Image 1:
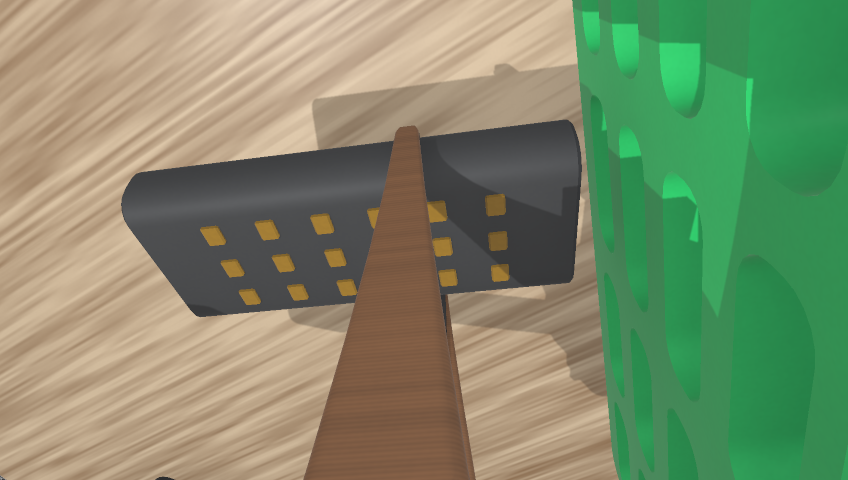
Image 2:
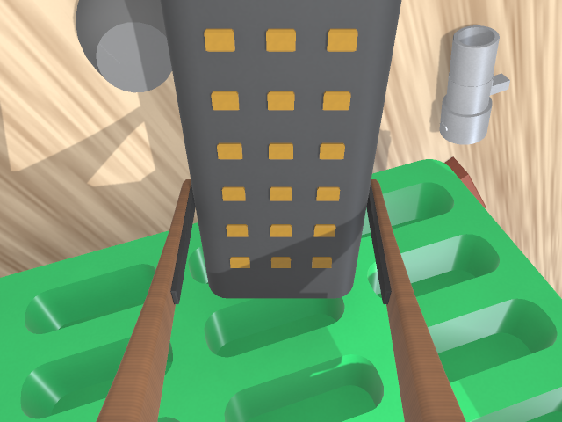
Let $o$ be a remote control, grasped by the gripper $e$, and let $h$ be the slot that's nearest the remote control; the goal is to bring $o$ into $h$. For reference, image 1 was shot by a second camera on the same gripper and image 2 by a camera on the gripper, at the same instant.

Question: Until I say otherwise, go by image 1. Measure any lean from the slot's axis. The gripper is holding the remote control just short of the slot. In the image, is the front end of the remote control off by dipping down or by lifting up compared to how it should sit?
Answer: down

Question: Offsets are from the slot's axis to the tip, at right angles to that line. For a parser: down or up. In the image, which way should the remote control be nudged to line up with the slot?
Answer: down

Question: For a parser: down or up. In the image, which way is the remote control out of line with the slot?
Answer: up

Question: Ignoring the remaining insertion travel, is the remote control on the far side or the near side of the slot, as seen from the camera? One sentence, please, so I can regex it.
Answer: It is on the far side.

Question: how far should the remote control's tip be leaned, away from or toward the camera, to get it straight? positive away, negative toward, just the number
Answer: -2.3°
